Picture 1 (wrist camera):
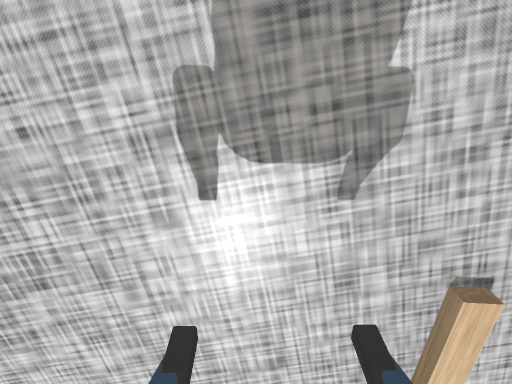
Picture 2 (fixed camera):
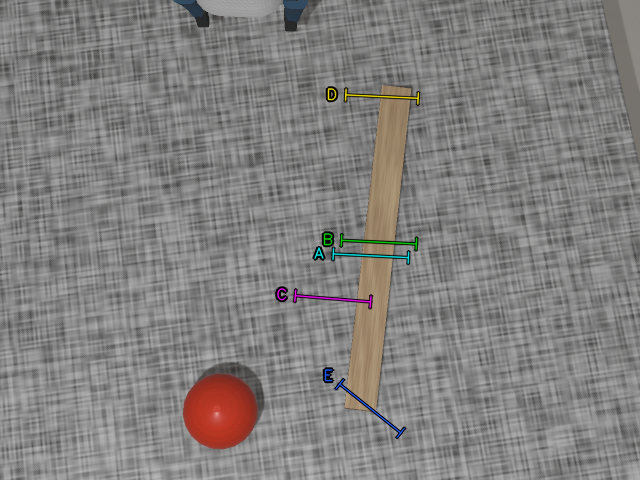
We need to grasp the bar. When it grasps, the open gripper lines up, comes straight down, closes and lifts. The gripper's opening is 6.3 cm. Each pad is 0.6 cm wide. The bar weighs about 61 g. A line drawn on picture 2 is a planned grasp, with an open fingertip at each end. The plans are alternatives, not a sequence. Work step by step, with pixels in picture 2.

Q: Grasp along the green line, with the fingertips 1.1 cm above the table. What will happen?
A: Open fingertips: (341, 240) and (416, 243)
Way in: clear.
The fingers overlap it by 0.3 cm from their tips.
Width at the pads: 2.5 cm
Once gripped, the pads press on it head-on.
Weight: about 61 g
Center of mass: (378, 244), 0.1 cm horizontally from the middle of where it's gripped
The pads can hold that.
Answer: It's held firmly, and lifts cleanly.

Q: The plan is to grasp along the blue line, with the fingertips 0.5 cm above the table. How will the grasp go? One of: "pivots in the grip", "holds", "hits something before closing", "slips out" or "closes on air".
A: Open fingertips: (339, 384) and (400, 432)
Way in: clear.
The fingers overlap it by 0.9 cm from their tips.
They meet a corner or a slope.
That's too steep for friction to hold.
Answer: slips out

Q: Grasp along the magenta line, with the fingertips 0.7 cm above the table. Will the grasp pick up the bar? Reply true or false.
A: Open fingertips: (295, 295) and (370, 301)
Way in: a finger hits the bar at (372, 296).
Answer: false
